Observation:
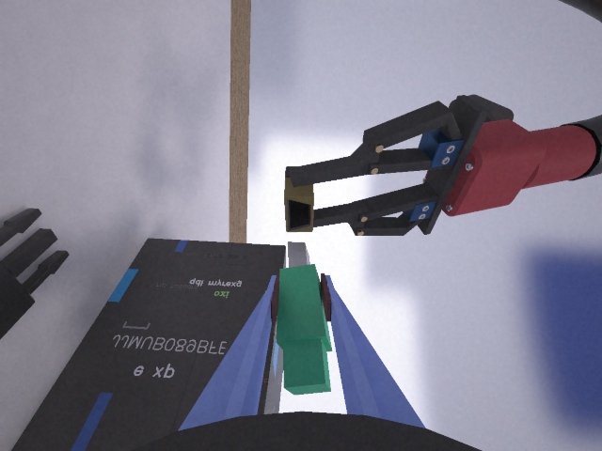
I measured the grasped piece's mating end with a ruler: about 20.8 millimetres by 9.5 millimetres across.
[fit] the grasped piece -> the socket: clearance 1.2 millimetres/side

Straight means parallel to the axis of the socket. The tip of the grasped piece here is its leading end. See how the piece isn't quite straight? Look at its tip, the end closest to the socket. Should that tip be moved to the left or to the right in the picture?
Right
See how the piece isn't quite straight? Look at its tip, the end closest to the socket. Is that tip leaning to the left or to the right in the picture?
Left
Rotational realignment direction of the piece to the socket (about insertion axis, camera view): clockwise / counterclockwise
clockwise
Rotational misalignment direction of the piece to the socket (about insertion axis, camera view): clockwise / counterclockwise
counterclockwise
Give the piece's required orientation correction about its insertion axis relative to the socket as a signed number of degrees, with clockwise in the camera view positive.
11°
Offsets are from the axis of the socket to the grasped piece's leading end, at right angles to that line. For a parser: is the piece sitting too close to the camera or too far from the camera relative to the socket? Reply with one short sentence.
It is too far from the camera.
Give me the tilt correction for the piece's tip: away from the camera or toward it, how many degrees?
Away from the camera, 5°
